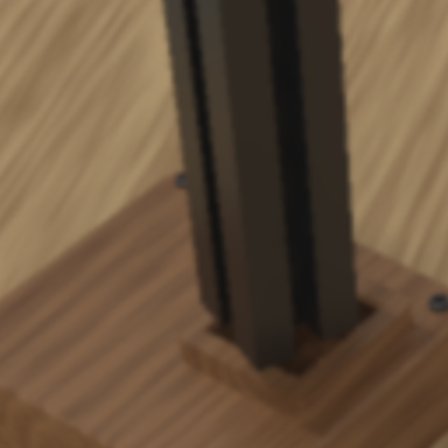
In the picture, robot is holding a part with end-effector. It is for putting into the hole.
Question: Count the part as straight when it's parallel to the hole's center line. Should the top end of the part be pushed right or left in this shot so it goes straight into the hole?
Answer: Left.

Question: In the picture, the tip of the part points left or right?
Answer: left

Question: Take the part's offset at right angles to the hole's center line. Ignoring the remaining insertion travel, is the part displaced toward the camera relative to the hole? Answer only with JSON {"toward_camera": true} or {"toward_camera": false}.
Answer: {"toward_camera": true}

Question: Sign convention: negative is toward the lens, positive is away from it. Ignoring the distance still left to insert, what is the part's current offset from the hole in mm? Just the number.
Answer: -2.1

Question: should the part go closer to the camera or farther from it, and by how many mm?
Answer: farther from the camera, 2.1 mm

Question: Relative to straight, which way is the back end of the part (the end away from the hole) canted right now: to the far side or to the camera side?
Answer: Camera side

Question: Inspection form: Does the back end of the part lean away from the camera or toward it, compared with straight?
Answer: The back end leans 5.0° toward the camera.

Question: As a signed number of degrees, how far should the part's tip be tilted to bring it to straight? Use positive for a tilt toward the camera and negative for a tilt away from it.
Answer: +5.0°

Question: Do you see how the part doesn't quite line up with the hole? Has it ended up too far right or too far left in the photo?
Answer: It's ended up too far left.

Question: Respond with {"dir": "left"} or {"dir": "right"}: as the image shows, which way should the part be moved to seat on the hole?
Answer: {"dir": "right"}

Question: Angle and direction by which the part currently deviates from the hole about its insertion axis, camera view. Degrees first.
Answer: 17.6° clockwise
